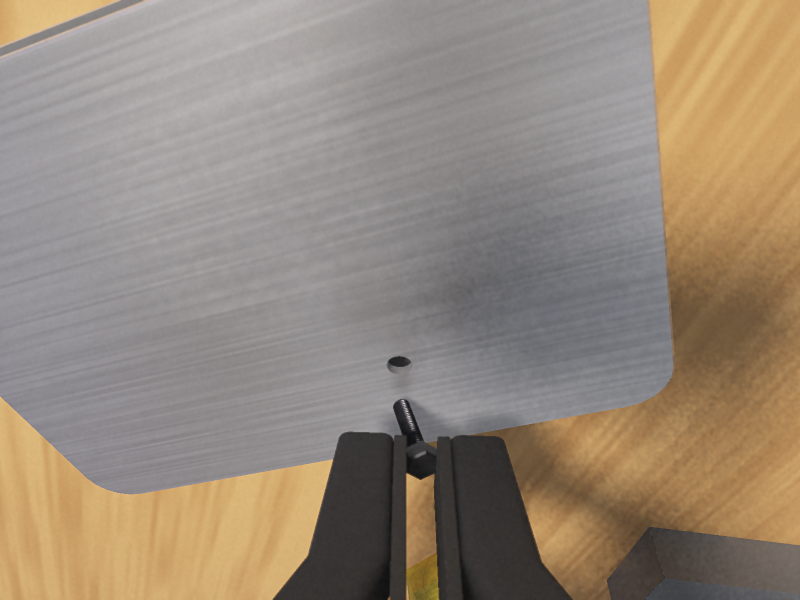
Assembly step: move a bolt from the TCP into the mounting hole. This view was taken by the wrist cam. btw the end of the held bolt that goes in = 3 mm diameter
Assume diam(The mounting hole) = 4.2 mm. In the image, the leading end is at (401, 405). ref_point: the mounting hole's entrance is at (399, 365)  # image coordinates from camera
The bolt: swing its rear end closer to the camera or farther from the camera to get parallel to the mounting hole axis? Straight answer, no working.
Farther
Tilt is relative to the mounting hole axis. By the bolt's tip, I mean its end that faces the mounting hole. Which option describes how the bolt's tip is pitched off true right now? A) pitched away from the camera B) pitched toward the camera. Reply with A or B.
A
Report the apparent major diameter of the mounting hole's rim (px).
26 px
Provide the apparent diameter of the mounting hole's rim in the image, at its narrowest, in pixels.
18 px
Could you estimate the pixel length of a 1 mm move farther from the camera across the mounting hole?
4.3
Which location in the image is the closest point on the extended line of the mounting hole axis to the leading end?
(399, 374)
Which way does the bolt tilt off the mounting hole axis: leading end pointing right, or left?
Left
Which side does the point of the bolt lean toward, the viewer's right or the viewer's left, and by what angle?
The viewer's left, 12°
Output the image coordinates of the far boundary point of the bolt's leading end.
(401, 413)
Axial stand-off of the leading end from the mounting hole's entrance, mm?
2.0 mm
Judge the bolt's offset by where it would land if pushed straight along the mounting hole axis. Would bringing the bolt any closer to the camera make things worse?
No
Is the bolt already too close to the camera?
No
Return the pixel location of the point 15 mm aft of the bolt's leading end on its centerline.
(421, 461)
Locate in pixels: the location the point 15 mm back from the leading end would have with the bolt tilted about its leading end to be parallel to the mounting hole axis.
(399, 481)
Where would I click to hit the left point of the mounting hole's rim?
(386, 365)
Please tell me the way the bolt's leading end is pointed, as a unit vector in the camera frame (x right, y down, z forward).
[-0.18, -0.41, 0.90]
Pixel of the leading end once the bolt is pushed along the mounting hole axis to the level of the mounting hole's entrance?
(401, 396)
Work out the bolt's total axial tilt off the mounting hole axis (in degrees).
20 degrees
